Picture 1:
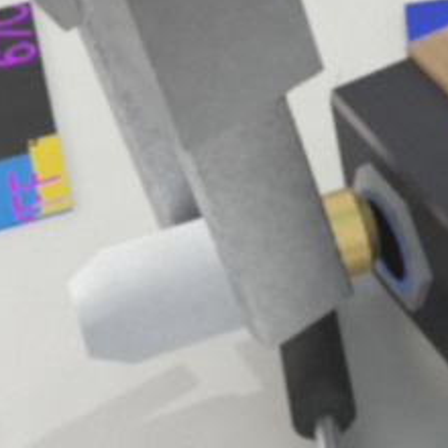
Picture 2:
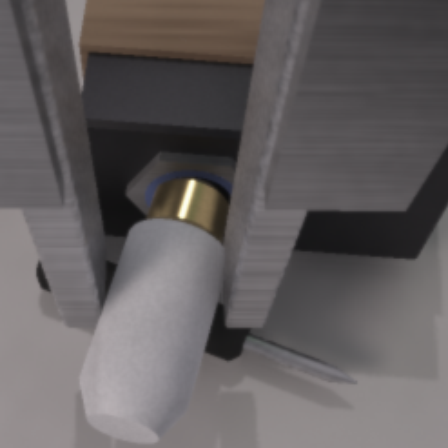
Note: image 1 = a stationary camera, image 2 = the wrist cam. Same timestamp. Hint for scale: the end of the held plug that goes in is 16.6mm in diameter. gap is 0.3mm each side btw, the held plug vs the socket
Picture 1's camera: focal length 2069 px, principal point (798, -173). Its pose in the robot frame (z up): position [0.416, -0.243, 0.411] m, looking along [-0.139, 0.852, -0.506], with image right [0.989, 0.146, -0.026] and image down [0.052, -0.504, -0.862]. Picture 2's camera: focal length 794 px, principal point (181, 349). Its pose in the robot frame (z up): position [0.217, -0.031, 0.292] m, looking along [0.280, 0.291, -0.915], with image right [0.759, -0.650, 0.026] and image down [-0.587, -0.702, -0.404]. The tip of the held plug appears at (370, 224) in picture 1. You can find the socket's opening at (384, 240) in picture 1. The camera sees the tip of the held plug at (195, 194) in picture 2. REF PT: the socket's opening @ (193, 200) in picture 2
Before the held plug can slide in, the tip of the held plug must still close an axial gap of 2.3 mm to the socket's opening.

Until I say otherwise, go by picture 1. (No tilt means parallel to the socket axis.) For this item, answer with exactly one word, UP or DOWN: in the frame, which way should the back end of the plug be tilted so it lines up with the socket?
DOWN
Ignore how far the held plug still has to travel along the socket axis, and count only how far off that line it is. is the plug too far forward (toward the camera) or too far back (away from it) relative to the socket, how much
too far forward, 3.9 mm
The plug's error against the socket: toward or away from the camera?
Toward
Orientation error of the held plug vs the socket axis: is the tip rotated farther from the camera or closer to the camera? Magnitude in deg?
closer, 8°
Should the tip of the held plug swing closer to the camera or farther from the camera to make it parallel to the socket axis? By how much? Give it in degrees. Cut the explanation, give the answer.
farther, 8°
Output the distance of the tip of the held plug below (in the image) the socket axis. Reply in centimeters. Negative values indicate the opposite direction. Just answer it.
-0.37
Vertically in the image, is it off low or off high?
High
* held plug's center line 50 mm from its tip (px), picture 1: (100, 313)
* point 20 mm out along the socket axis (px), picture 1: (287, 285)
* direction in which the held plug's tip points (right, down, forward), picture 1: [0.90, -0.25, 0.37]
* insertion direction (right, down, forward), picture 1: [0.80, -0.32, 0.51]
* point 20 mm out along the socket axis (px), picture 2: (186, 280)
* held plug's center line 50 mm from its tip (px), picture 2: (128, 410)
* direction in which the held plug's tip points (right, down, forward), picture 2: [0.26, -0.88, 0.39]
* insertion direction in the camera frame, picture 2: [0.07, -0.91, 0.40]
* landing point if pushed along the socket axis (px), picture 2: (195, 185)
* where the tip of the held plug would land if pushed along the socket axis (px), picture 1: (382, 219)
